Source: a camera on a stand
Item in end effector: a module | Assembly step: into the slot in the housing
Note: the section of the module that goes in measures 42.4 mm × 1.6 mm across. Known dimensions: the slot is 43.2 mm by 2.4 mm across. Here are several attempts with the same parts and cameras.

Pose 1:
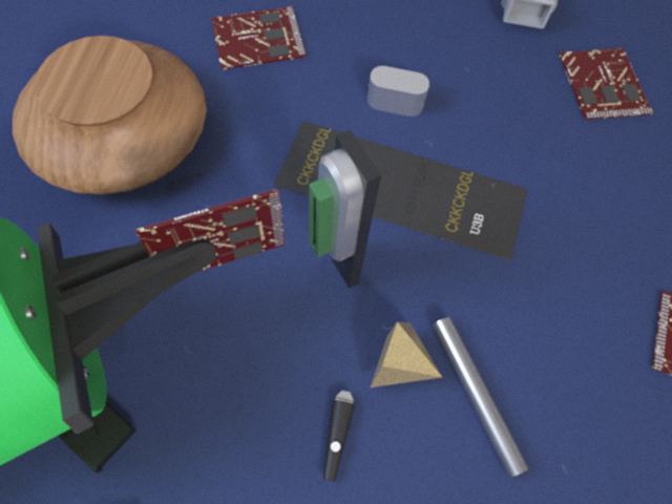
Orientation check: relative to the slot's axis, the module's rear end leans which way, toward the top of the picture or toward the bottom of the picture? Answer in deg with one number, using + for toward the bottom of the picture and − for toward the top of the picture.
-8.0

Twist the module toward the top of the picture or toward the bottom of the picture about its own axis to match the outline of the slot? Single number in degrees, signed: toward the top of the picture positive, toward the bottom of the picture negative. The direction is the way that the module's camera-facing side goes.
-1.4

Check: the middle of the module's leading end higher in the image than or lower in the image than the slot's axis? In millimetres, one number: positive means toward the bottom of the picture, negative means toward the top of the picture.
-7.2
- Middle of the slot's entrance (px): x=313, y=224
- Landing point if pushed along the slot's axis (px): x=306, y=207

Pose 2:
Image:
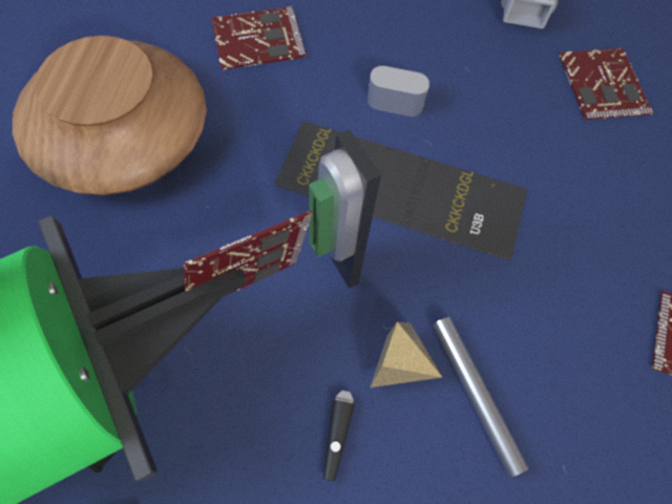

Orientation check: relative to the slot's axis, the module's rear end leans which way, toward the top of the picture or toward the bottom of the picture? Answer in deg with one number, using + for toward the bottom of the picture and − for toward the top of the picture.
-1.6

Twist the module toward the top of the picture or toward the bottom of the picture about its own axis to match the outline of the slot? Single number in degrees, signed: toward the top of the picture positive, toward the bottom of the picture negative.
1.9

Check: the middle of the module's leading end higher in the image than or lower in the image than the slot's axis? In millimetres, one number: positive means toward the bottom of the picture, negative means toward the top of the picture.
3.6
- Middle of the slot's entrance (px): x=313, y=224
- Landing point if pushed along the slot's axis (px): x=314, y=233

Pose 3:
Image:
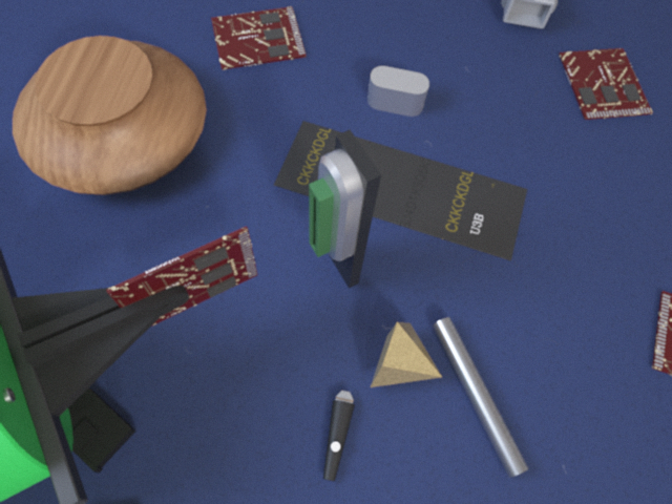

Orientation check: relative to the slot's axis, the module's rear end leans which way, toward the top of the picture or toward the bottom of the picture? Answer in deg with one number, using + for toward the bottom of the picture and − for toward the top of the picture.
0.0

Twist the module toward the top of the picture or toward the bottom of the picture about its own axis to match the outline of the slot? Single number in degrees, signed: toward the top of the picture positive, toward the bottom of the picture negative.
0.0

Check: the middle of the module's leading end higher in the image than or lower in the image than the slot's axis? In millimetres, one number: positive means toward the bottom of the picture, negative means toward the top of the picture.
0.0
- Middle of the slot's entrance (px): x=313, y=224
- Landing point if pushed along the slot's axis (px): x=313, y=224

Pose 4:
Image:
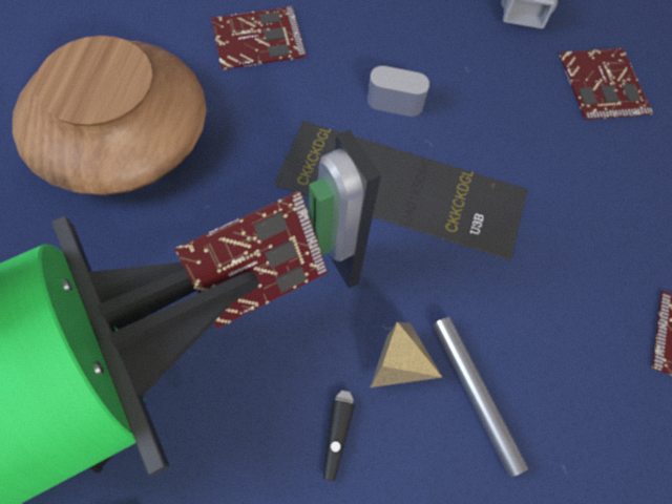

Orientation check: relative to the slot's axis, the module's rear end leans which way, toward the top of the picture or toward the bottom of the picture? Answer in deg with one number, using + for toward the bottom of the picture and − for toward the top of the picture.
0.5

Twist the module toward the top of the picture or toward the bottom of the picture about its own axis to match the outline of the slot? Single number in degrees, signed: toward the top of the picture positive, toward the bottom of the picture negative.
-30.4

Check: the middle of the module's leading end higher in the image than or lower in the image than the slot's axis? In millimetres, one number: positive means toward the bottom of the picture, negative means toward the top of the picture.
3.8
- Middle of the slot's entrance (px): x=313, y=224
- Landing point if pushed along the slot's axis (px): x=316, y=233

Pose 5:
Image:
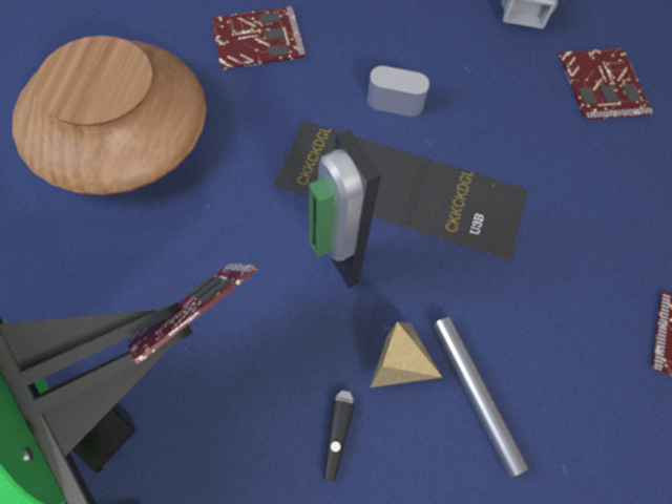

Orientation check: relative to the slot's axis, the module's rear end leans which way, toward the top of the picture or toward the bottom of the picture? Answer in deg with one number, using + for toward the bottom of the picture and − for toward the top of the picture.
12.2

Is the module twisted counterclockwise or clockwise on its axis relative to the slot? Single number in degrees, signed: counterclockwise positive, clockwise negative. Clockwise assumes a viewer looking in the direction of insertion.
-32.5

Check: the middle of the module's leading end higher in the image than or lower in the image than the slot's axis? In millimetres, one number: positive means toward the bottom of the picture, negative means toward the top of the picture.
3.1
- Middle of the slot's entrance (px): x=313, y=224
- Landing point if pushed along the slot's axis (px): x=315, y=231

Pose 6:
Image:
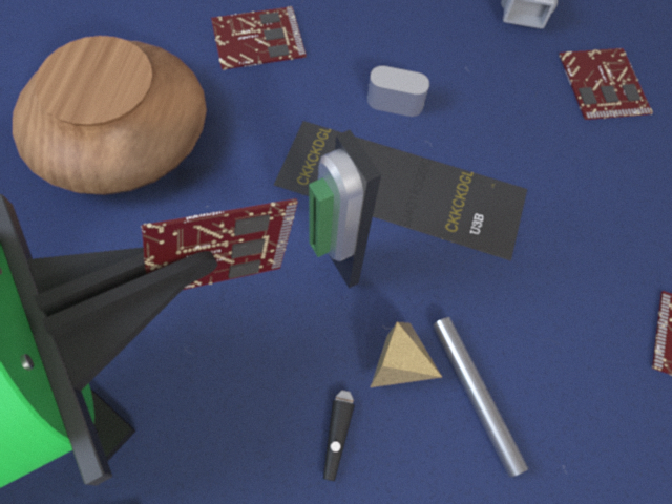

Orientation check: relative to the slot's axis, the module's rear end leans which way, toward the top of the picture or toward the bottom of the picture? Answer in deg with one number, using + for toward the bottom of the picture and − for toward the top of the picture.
-13.2

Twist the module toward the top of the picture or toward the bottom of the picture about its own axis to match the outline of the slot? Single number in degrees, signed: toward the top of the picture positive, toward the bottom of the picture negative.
-4.7
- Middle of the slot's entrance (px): x=313, y=224
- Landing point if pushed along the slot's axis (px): x=321, y=220

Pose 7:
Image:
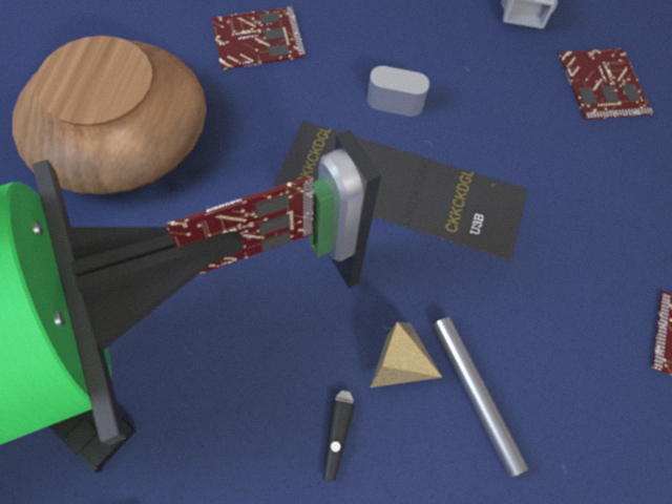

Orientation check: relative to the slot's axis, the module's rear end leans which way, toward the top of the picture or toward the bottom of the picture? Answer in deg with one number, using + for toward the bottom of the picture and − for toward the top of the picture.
-5.6

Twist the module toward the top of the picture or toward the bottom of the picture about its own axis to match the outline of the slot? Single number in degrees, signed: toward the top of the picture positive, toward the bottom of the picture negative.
0.0

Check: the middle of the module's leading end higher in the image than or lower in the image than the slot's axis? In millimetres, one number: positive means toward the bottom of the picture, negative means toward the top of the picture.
-6.2
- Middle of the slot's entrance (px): x=313, y=224
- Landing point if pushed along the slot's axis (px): x=314, y=206

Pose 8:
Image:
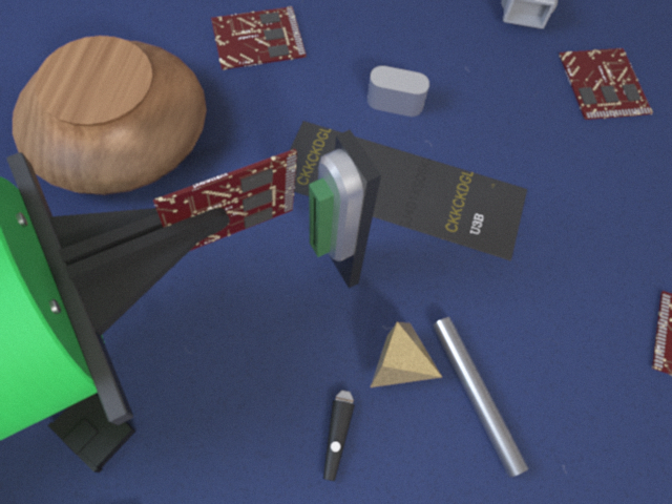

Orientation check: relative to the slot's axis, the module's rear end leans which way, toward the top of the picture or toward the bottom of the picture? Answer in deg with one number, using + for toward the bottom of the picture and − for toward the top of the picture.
-2.9

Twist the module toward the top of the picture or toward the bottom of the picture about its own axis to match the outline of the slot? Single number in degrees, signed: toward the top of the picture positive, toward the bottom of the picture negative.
1.7

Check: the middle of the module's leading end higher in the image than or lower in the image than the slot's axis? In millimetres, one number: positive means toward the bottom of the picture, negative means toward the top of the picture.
-18.3
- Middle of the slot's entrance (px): x=313, y=224
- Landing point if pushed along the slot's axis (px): x=298, y=180
